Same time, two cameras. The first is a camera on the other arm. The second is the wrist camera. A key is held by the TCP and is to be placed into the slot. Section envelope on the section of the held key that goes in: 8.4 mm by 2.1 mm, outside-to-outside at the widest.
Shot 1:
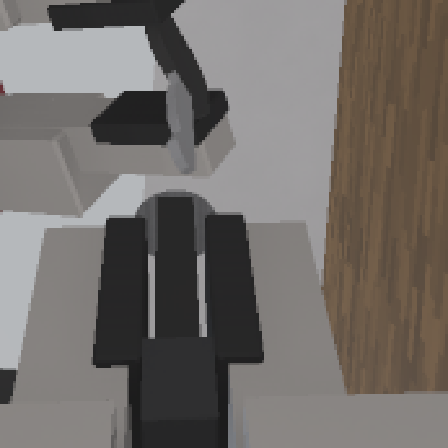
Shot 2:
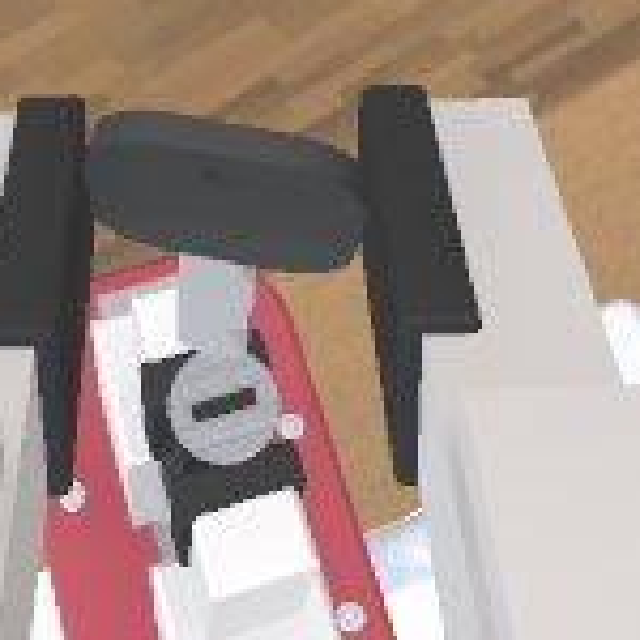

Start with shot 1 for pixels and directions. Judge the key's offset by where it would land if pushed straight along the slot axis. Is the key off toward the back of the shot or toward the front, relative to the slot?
Toward the back
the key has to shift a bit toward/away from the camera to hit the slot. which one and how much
toward, 1.4 mm
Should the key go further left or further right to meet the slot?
left
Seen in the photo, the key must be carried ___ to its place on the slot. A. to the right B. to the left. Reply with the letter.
B
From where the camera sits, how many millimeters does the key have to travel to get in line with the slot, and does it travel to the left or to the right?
1.3 mm, to the left
